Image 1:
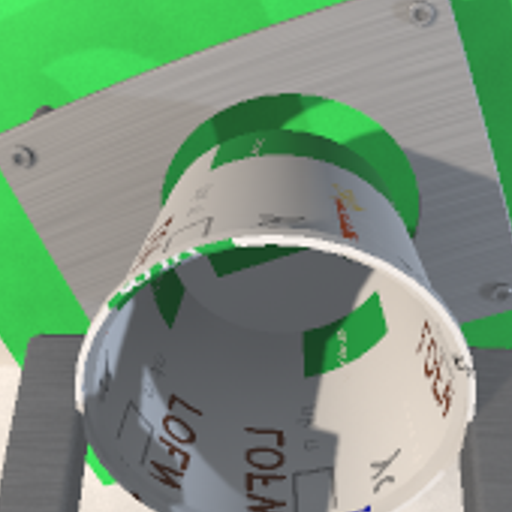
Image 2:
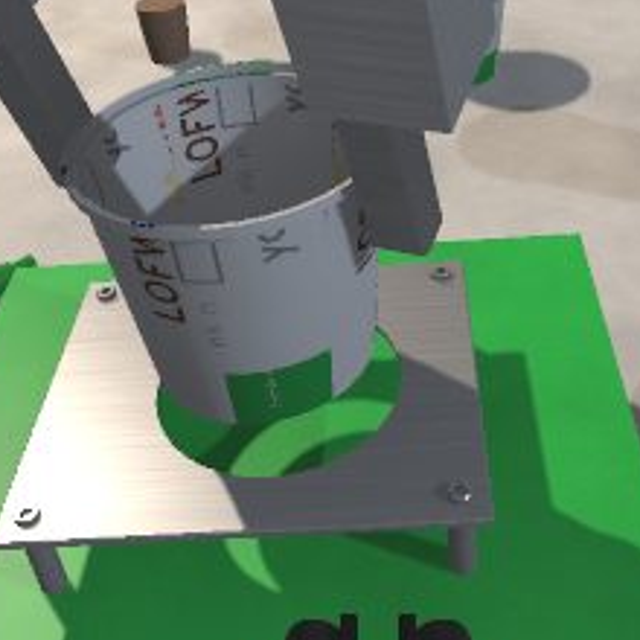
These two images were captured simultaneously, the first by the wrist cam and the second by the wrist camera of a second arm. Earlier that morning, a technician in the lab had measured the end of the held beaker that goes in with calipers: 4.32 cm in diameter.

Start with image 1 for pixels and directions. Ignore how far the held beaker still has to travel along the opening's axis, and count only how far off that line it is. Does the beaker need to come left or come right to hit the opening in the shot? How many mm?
Right, 1.5 mm

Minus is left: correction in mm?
1.5 mm

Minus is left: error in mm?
-1.5 mm
